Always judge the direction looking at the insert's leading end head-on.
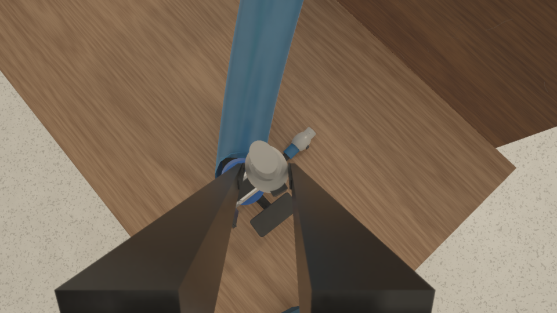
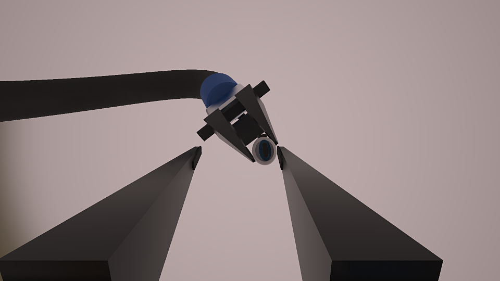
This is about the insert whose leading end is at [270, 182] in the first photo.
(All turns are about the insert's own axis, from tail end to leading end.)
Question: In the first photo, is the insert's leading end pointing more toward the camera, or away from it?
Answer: Away

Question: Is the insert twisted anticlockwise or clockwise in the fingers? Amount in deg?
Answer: Clockwise, 29.7 degrees

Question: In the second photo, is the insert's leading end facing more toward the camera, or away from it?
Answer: Toward
